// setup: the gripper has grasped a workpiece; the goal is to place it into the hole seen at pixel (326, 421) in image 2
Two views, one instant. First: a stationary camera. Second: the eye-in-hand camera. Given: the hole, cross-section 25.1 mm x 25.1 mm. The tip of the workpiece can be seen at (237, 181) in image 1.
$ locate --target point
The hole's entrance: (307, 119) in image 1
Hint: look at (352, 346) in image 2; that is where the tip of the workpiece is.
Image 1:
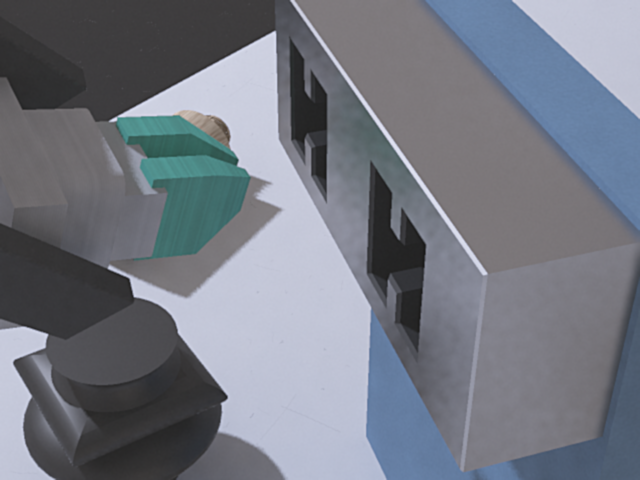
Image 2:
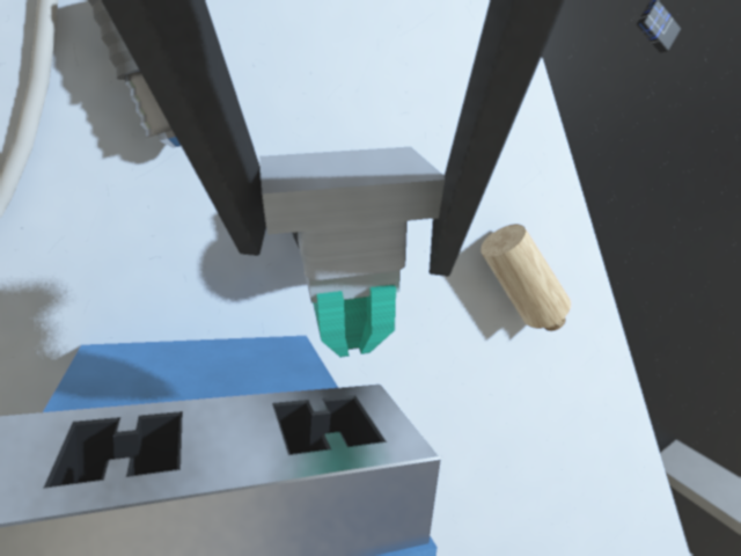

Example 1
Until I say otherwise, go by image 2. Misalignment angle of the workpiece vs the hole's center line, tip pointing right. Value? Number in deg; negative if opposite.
6
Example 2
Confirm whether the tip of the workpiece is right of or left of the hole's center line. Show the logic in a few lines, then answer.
Tip at (352, 346), hole at (326, 421)
Gap along the axis ≈ 13.0 mm
Pushed straight in, it lands at (349, 382)
Its miss has a component of 19.5 px right
Scale that way ≈ 3.22 px/mm
Offset = 19.5 / 3.22 = 6.1 mm
Final answer: right
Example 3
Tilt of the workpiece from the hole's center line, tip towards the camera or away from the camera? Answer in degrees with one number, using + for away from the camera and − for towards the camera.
17
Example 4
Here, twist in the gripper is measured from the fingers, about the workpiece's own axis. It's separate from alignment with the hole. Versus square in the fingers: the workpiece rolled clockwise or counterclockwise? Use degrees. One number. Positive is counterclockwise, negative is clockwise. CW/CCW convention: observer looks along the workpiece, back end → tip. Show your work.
Across its tip, its midline runs from (337, 348) to (366, 344)
Square in the fingers, that would run from (337, 345) to (367, 346)
So it's rolled about 18° counterclockwise
Final answer: 18
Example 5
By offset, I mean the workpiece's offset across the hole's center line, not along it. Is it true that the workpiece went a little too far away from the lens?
Yes
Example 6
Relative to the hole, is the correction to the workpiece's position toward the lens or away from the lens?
Toward the lens
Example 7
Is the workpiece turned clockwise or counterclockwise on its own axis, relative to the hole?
clockwise
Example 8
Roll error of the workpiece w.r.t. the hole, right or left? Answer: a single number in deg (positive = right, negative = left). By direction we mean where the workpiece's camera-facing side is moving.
-7
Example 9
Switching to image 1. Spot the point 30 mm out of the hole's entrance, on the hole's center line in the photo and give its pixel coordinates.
(170, 142)
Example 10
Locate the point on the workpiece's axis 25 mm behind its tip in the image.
(137, 188)
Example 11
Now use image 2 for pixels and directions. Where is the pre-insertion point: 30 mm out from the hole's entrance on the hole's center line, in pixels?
(333, 321)
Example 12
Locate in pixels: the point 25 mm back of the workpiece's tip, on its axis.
(350, 281)
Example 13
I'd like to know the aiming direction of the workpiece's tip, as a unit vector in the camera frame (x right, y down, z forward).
[0.00, 0.86, 0.51]
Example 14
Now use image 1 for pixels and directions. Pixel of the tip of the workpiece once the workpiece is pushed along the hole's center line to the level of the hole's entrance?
(290, 171)
